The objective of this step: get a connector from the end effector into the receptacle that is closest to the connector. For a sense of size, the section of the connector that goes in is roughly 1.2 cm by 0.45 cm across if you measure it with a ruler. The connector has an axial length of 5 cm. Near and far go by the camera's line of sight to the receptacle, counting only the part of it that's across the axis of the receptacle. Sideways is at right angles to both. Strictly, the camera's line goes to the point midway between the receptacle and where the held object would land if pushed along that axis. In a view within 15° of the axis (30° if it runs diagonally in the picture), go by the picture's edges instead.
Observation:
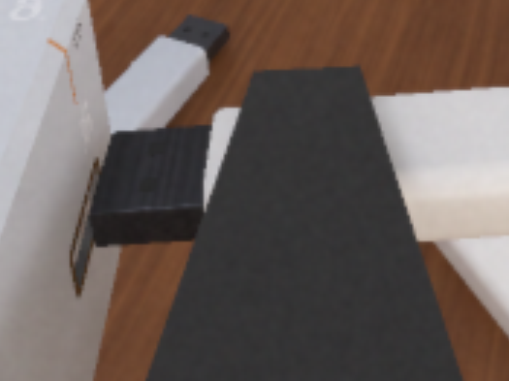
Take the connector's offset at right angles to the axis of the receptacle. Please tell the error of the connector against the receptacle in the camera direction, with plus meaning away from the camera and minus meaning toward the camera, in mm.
-4.0 mm

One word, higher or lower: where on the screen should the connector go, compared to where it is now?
lower

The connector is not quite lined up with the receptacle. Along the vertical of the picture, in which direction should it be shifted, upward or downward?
Downward

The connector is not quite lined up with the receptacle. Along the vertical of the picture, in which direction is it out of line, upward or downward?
Upward
